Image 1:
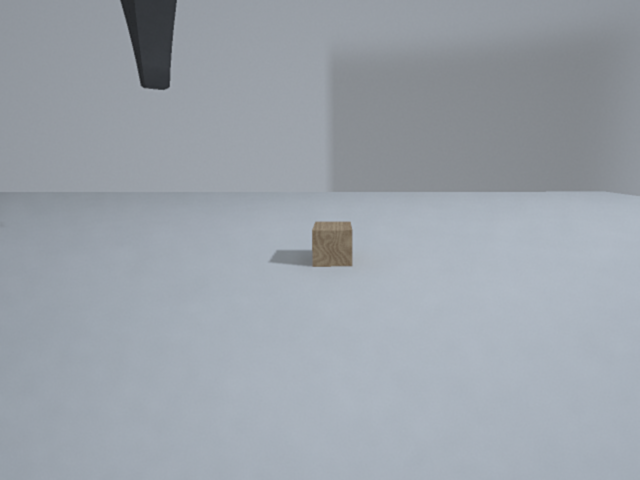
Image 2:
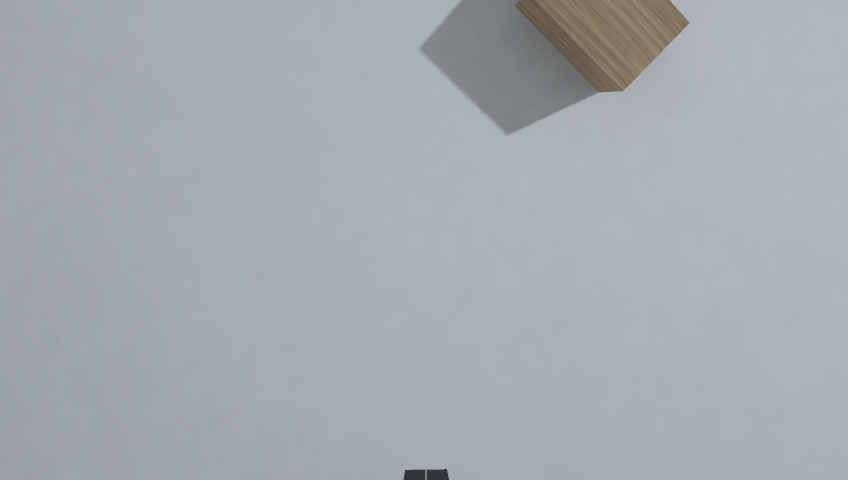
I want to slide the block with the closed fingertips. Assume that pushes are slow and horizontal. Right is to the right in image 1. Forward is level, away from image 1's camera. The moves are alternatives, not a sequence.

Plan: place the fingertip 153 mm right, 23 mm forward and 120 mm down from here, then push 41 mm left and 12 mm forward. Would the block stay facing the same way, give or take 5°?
No

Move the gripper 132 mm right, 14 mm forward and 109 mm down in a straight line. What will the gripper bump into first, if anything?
The block

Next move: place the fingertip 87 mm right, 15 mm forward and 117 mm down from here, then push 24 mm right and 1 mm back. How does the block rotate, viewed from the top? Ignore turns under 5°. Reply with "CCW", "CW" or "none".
CCW
